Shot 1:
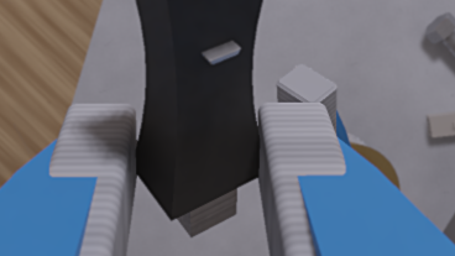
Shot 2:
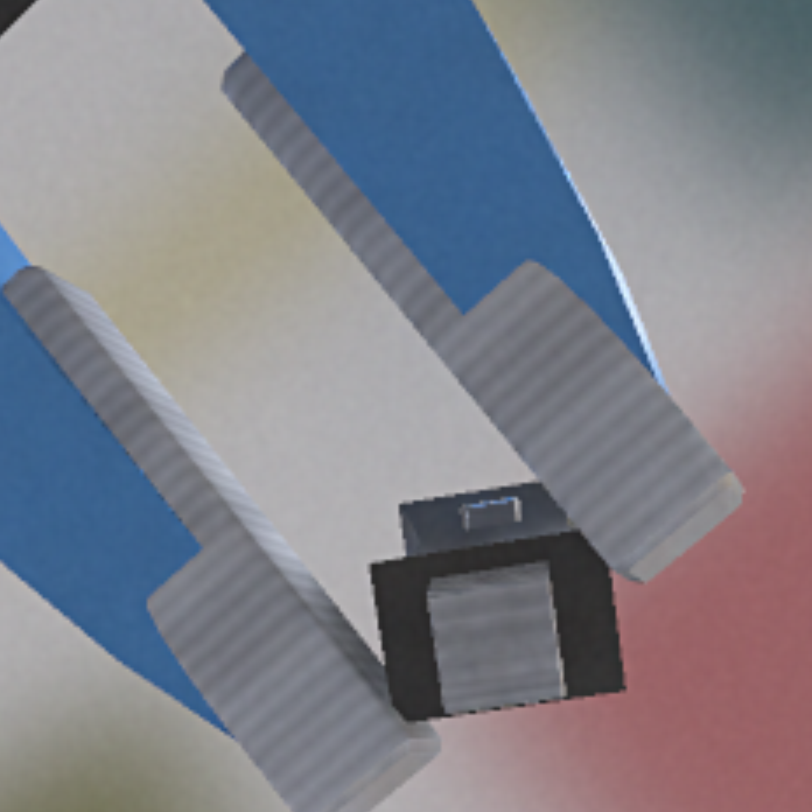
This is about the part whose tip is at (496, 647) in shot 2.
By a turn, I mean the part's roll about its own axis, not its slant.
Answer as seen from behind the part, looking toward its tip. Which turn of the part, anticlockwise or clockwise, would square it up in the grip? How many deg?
clockwise, 32 deg

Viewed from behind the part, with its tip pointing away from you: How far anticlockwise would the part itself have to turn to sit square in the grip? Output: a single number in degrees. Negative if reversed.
-32
